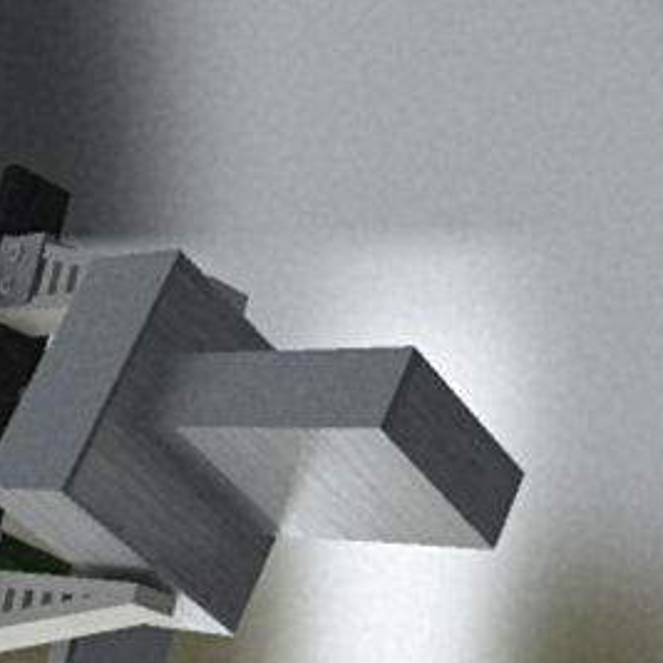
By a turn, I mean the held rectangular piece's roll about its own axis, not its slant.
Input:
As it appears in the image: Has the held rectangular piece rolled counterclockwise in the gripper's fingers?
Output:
No

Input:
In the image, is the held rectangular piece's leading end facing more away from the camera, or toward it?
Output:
Toward
